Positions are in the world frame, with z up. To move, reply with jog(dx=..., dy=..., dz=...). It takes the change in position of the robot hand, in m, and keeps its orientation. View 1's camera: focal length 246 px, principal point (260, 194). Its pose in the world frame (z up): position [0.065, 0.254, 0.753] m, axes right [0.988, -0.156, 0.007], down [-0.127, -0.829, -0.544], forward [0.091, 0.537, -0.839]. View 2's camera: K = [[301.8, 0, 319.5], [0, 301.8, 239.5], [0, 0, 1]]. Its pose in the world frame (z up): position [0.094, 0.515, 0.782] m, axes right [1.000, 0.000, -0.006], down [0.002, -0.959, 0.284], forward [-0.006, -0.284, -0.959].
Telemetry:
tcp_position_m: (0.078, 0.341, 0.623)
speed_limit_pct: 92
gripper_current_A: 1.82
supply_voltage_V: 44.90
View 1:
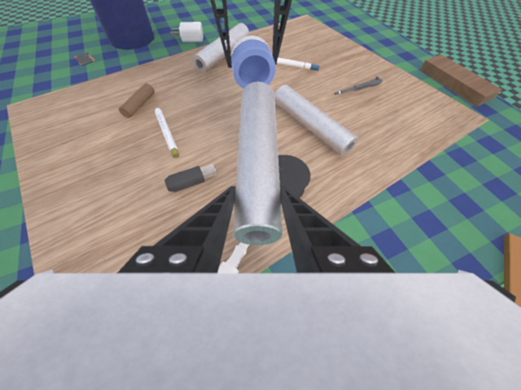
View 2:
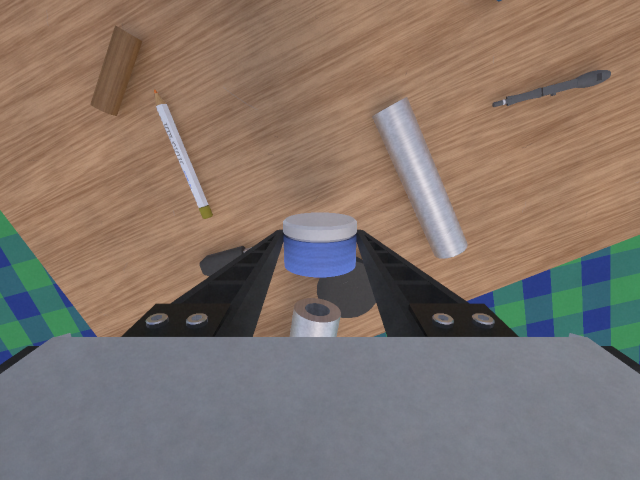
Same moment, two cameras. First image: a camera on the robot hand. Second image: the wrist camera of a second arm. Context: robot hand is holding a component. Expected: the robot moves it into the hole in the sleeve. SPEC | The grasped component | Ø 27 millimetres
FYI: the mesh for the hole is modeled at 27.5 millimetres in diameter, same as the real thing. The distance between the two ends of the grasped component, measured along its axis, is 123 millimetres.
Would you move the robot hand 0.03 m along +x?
jog(dx=0.030, dy=0.000, dz=0.000)
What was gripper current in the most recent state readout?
1.82 A
